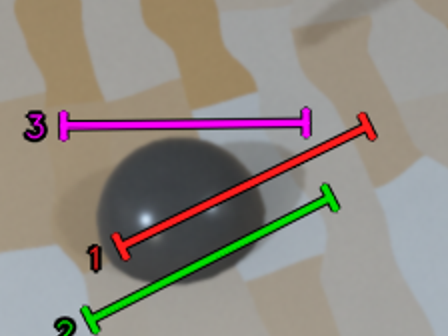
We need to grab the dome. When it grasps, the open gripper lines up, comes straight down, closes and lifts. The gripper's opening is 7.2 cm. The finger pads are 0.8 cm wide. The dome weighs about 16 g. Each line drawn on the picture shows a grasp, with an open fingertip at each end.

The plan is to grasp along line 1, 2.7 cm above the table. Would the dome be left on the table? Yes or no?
Yes
